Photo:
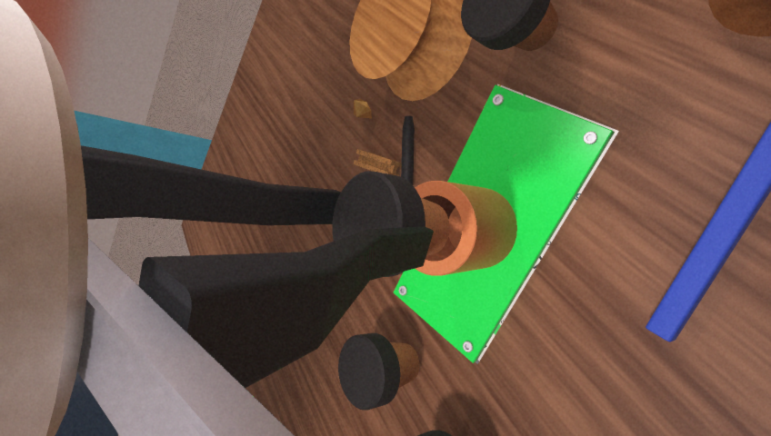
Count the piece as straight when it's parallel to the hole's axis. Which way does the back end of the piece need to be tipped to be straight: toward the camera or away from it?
The back end needs to be tipped toward the camera.

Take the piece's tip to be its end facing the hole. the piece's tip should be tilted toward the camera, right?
no

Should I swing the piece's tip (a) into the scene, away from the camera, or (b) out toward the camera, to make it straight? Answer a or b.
a

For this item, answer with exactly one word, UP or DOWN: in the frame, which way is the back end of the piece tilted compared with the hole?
UP

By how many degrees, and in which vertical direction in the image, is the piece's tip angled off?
3° down
